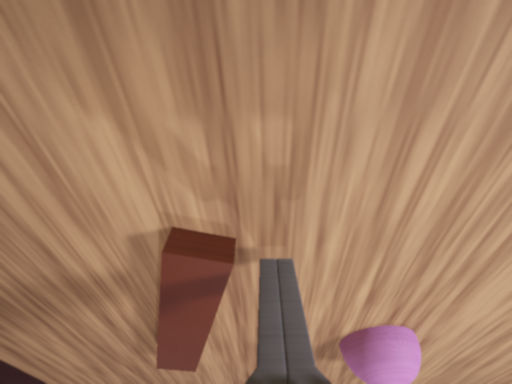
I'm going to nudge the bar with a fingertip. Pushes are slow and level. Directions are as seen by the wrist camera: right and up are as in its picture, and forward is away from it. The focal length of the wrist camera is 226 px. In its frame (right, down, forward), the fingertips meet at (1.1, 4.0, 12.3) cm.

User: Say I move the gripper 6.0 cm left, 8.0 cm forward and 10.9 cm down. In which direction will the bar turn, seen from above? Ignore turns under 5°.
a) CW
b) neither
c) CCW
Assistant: b

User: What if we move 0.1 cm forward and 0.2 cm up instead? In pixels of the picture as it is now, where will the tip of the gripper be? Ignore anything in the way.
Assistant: (275, 261)

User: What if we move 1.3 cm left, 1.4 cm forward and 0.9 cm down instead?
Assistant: (252, 273)
